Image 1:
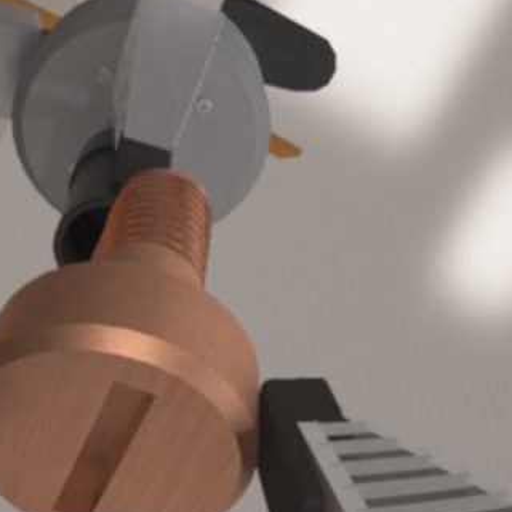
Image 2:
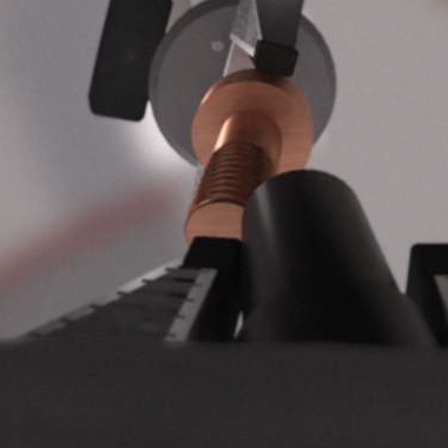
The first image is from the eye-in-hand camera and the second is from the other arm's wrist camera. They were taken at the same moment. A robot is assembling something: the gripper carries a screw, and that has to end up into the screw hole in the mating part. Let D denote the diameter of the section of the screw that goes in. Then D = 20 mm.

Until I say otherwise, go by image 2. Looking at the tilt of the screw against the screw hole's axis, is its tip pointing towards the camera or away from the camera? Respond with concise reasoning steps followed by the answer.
Tip at (226, 237)
50 mm back along its center line: (250, 143)
If it were straight, that would be at (231, 154)
The difference has a component of 10.6 px towards the camera
At about 3.05 px/mm, that's 10.6 / 3.05 = 3.5 mm
Its rear end leans asin(3.5 / 50) = 4° that way, so its tip points away from the camera
So: Away

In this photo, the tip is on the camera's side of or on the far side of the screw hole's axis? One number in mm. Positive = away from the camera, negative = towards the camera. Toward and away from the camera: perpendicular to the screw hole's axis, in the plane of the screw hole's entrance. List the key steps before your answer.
Image 2: tip at (226, 237), screw hole at (302, 224)
Image 1: tip at (163, 211), screw hole at (107, 249)
Let g be the gap along the axis, d the offset away from image 2's camera, and s the offset to the right in image 2
s ≈ -16.2 mm
In image 2 it looks 0.4 mm out along the axis: 0.5 g - 0.85 d - 0.14 s = 0.4
In image 1 it looks 9.7 mm across the axis (right is positive): 0.99 d - 0.14 s = 9.7
Solving: g = 9.0 mm, d = 7.5 mm
So: +7.5

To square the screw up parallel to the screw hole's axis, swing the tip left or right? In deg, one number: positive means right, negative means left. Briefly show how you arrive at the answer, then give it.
Tip at (226, 237)
50 mm back along its center line: (250, 143)
If it were straight, that would be at (231, 154)
The difference has a component of 19.9 px right
At about 3.25 px/mm, that's 19.9 / 3.25 = 6.1 mm
Its rear end leans asin(6.1 / 50) = 7° that way, so its tip points left
So: +7
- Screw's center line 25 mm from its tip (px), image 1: (147, 276)
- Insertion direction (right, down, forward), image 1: [0.08, -0.33, 0.94]
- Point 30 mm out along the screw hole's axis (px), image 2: (290, 165)
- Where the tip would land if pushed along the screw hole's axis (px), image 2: (224, 260)
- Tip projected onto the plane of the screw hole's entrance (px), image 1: (164, 195)

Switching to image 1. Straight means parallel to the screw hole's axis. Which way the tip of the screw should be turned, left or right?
It should be turned to the left.
